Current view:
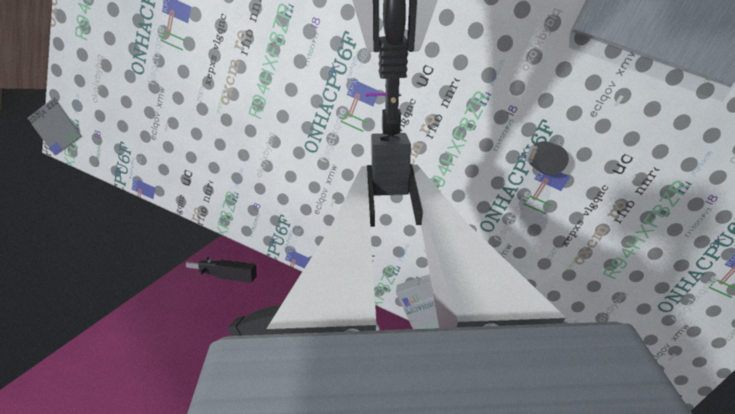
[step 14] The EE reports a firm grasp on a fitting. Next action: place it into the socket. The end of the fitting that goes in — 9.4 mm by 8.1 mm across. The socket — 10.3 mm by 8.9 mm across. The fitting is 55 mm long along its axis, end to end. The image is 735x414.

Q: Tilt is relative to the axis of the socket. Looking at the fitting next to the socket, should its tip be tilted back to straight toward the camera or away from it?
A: Its tip should be tilted back toward the camera.
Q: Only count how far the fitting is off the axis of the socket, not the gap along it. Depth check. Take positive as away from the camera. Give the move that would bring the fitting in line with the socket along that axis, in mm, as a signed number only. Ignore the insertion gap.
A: -4.0
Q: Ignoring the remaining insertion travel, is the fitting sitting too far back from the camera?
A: Yes.
